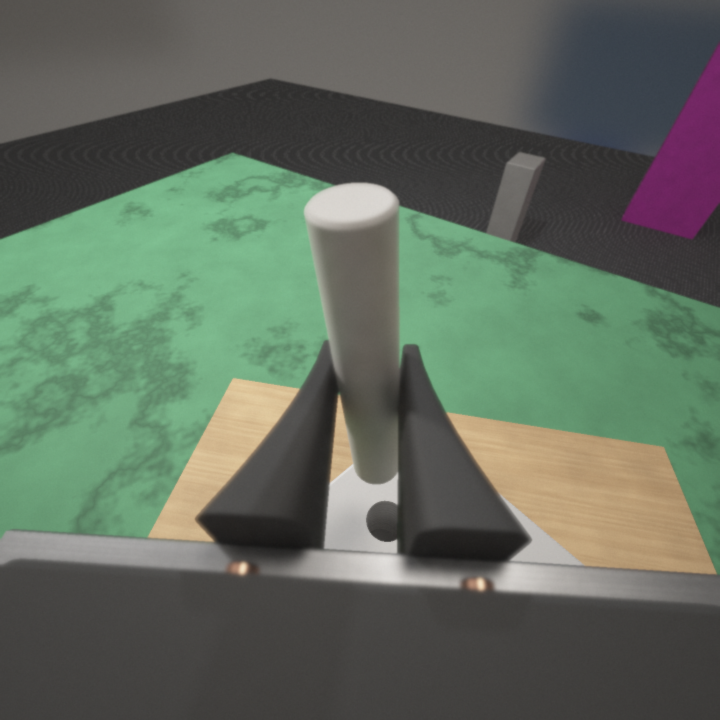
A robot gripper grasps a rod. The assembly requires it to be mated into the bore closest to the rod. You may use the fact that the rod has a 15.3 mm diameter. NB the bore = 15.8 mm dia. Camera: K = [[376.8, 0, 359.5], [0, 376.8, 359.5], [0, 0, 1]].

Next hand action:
Swing the rod's top 6° right, pivoting on its tip. Move the rod 6.6 mm right and 4.2 mm towards the camera. Then guide it straight in.
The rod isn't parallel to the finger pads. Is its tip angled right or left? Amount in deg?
right, 5°
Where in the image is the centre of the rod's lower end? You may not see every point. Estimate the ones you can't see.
[376, 463]
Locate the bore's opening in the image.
[386, 520]
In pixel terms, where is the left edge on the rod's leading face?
[356, 460]
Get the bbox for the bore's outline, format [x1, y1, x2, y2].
[366, 500, 406, 542]
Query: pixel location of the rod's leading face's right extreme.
[397, 466]
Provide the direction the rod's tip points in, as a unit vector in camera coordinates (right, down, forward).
[0.08, 0.68, 0.73]
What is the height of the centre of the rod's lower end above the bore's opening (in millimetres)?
35.8 mm
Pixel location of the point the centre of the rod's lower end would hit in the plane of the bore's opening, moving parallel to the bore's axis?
[371, 506]
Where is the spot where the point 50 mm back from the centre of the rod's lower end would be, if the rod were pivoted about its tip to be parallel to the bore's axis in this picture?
[389, 360]
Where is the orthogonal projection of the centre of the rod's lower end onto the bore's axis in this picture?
[394, 479]
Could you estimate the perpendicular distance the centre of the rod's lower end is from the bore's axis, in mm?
7.8 mm
